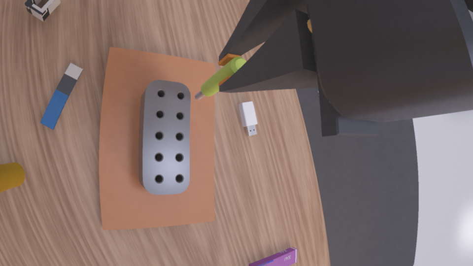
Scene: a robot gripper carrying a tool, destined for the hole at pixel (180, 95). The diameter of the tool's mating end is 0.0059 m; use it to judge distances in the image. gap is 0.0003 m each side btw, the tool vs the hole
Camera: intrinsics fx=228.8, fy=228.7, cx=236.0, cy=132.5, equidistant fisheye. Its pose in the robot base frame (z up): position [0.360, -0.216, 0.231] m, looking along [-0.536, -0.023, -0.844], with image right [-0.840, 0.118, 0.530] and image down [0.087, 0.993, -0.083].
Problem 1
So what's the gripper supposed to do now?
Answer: Tilt the tool's rear end 5° right, pivoting on its tip. Shift the tool 13.3 mm left and 1.8 mm toward the top of the picture. Then push it straight in.
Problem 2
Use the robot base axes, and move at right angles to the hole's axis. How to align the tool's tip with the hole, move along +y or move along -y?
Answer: -y
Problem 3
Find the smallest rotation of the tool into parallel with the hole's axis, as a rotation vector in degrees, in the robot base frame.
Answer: [-1, -5, 0]
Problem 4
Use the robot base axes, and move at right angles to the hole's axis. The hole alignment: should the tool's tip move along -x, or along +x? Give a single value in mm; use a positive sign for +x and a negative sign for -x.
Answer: 13.0
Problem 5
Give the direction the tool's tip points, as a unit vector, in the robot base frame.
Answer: [-0.08, 0.01, -1.00]
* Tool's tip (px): (195, 98)
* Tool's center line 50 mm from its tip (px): (215, 83)
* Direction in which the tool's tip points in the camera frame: [-0.46, 0.09, 0.88]
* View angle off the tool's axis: 22°
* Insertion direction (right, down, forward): [-0.53, 0.08, 0.84]
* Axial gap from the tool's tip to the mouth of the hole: 1.6 mm
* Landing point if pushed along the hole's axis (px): (194, 99)
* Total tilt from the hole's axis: 5°
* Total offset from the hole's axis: 13.5 mm
